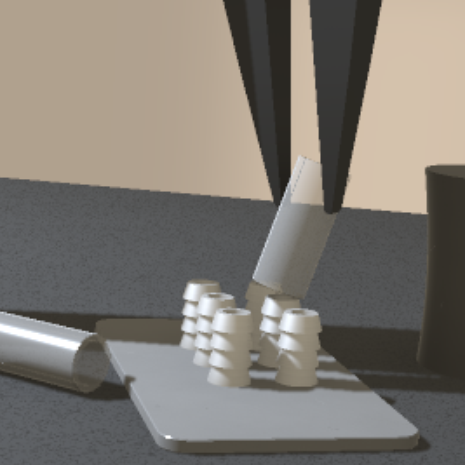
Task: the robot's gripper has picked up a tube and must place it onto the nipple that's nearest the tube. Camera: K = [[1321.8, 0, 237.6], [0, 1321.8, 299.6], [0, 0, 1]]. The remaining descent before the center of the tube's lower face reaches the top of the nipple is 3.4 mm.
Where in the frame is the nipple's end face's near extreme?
x=282, y=300
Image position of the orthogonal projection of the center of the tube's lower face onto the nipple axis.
x=283, y=289
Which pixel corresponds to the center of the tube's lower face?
x=278, y=288
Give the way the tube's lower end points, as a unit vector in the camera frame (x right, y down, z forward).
[-0.35, 0.93, 0.13]
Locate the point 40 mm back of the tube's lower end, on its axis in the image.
x=313, y=195
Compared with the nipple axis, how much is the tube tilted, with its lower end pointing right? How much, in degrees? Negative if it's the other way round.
-17
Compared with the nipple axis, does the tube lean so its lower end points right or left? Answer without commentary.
Left
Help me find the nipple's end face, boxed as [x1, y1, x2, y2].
[266, 293, 298, 300]
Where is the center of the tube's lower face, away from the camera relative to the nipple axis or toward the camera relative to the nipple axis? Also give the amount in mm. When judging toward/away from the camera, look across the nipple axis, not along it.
Can't tell exactly from this view: probably between 4 mm toward and 11 mm away. A closer look or another angle would help.
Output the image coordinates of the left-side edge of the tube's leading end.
x=252, y=278
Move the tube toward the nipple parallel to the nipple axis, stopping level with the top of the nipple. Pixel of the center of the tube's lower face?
x=277, y=296
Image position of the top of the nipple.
x=282, y=297
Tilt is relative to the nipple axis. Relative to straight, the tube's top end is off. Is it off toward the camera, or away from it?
away
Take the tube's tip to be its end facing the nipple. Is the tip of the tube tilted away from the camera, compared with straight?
No
